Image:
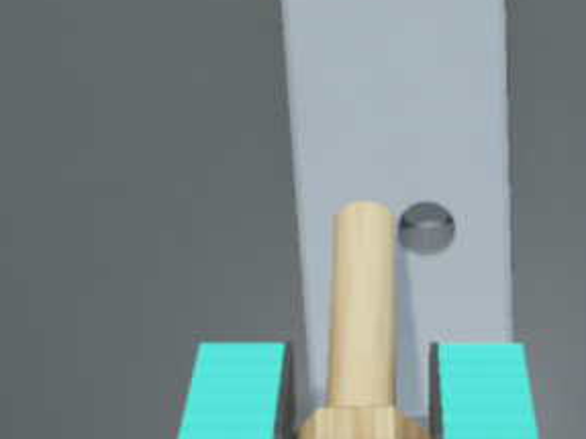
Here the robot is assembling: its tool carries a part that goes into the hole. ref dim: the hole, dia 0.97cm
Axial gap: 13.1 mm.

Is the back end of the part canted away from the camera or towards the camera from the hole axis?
Away

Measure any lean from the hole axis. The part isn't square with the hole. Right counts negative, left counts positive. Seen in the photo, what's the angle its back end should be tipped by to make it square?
3°

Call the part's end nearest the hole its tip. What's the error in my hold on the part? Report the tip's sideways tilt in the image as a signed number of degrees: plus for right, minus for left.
-3°

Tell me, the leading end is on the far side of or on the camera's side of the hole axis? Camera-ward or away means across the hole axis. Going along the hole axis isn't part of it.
Camera's side

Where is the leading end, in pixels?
[364, 214]

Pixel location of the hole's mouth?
[426, 229]

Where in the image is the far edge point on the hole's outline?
[424, 256]

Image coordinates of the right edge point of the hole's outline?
[455, 231]

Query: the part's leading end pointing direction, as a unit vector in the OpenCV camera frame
[0.00, -0.71, 0.71]

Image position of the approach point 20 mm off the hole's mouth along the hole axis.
[426, 282]

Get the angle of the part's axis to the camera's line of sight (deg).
52°

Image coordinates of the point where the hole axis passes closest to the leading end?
[426, 263]

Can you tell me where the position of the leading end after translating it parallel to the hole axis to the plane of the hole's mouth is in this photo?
[368, 183]

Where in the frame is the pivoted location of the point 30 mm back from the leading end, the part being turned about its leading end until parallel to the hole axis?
[352, 303]

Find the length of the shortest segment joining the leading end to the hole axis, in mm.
12.5 mm
